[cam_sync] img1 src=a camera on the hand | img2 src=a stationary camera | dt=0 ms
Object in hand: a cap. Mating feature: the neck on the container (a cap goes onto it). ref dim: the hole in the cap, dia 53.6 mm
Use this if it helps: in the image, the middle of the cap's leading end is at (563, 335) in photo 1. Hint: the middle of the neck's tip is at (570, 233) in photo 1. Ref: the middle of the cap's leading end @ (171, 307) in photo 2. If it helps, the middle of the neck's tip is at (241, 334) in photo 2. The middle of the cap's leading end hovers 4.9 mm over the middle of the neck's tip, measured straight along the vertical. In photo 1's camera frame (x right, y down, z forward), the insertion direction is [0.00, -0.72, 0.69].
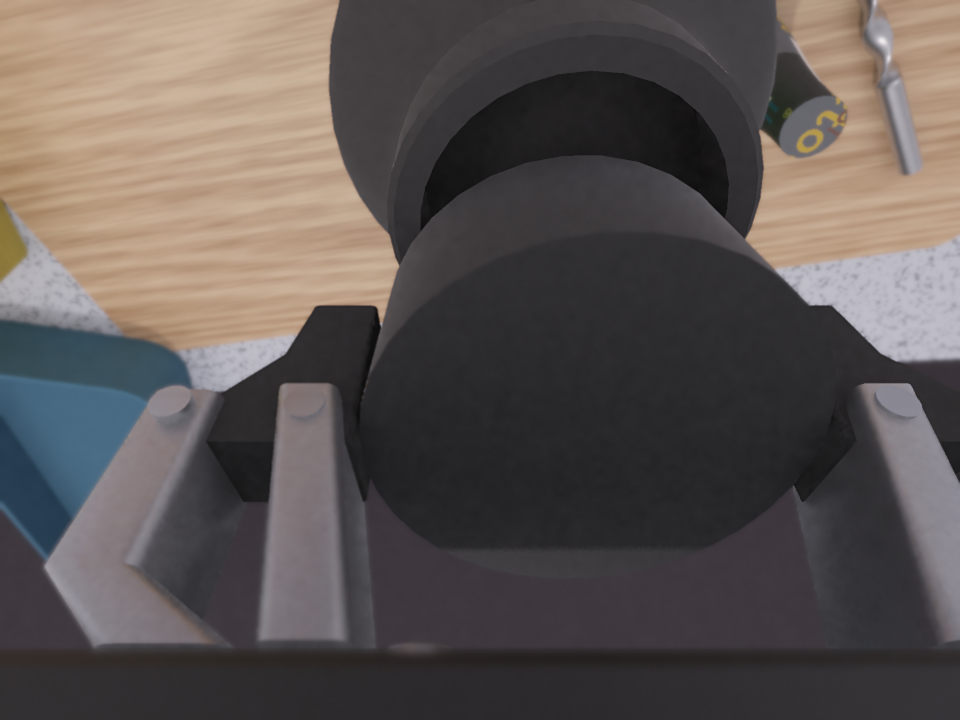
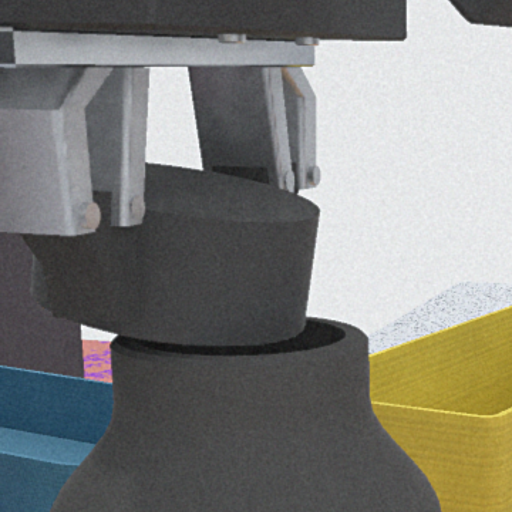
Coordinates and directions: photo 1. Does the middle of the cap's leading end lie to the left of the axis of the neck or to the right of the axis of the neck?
Left
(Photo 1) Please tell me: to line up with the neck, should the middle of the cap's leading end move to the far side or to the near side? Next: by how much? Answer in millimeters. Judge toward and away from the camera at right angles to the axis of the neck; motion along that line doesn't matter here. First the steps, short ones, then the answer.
Photo 1: leading end at (563, 335), neck at (570, 233)
Photo 2: leading end at (171, 307), neck at (241, 334)
Let g be the gap along the axis, d the offset away from photo 1's camera, and s the offset to the right in photo 1
s ≈ -3.8 mm
In photo 1 it looks 15.3 mm out along the axis: 0.56 g + 0.83 d + 0.03 s = 15.3
In photo 2 it looks 6.1 mm out along the axis: 0.98 g + 0.04 d - 0.18 s = 6.1
Solving: g = 4.9 mm, d = 15.3 mm
Answer: 15.3 mm to the near side
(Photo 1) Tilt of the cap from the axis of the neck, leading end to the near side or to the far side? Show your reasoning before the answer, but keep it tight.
Leading end at (563, 335)
20 mm back along its center line: (583, 421)
If it were straight, that would be at (579, 438)
The difference has a component of 14.8 px to the near side
At about 4.48 px/mm, that's 14.8 / 4.48 = 3.3 mm
Its tail end leans asin(3.3 / 20) = 9° that way, so its leading end points to the far side
Answer: Far side
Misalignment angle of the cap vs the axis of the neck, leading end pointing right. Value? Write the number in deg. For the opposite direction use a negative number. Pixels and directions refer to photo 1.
-3
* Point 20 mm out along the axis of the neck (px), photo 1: (590, 326)
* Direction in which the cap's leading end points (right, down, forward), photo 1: [0.00, -0.59, 0.81]
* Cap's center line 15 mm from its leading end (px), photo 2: (178, 236)
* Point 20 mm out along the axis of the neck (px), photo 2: (237, 238)
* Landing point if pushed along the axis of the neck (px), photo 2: (172, 330)
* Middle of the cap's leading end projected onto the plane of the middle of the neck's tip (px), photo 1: (560, 315)
